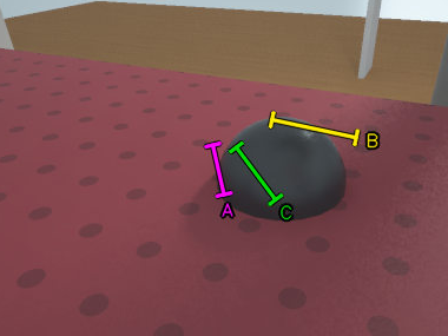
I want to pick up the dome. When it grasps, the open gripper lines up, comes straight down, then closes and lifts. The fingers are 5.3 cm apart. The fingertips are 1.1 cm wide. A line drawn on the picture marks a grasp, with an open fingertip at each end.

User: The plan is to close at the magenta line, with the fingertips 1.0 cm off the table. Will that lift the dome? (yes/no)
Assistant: no
